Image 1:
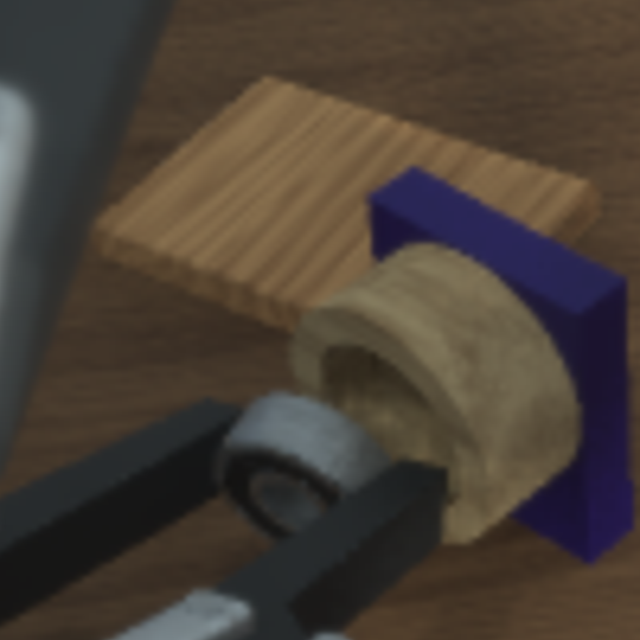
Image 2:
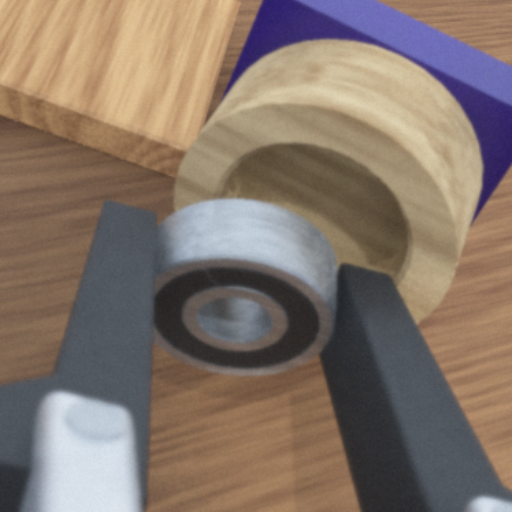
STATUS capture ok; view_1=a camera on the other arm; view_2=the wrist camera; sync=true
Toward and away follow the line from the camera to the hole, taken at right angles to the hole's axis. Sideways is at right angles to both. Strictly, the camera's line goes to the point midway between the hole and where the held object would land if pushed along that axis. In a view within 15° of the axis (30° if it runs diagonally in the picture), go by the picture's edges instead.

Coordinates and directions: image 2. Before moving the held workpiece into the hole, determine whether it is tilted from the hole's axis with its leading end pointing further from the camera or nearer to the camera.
nearer
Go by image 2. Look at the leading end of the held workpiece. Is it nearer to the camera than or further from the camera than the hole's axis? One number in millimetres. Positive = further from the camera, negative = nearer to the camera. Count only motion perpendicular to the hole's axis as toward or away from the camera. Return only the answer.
3.8
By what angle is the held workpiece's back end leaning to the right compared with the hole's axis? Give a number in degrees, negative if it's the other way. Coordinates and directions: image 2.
17
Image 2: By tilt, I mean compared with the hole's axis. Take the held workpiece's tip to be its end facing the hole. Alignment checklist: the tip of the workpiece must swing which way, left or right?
right
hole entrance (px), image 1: (388, 428)
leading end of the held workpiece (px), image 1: (322, 457)
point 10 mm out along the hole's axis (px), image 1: (331, 470)
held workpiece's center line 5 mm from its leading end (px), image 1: (303, 485)
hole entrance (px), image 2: (309, 231)
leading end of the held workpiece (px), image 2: (240, 263)
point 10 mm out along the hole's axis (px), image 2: (284, 280)
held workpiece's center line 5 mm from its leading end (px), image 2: (237, 296)
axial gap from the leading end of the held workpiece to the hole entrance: 6.9 mm
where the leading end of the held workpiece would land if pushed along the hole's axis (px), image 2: (259, 231)
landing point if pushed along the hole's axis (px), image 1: (361, 429)
